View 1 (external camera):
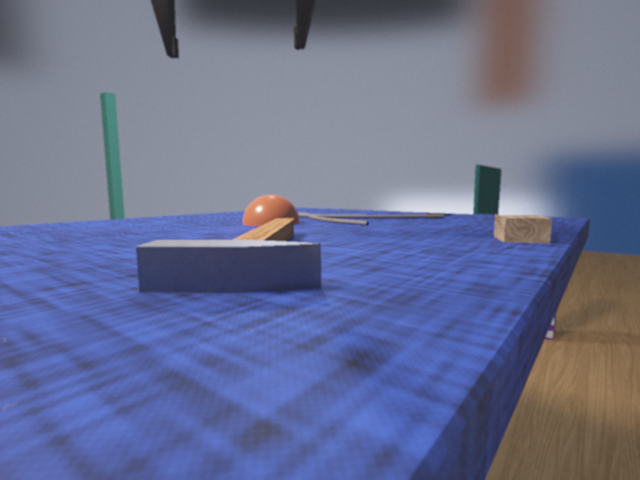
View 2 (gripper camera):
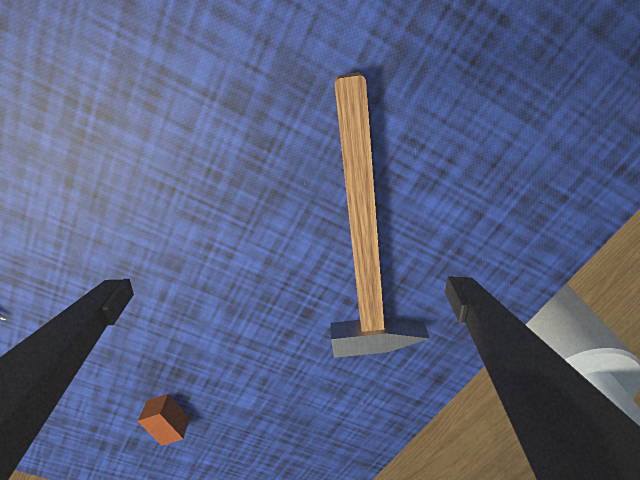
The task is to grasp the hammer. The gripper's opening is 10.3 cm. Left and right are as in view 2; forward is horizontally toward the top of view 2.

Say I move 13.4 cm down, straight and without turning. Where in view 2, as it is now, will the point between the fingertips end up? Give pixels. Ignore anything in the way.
(302, 160)

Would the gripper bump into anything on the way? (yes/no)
no

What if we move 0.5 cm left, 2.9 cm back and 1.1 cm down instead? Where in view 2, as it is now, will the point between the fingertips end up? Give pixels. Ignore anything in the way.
(280, 331)

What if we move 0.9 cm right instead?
(317, 284)

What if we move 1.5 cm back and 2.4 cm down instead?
(294, 281)

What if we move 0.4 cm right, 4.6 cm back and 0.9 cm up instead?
(304, 402)
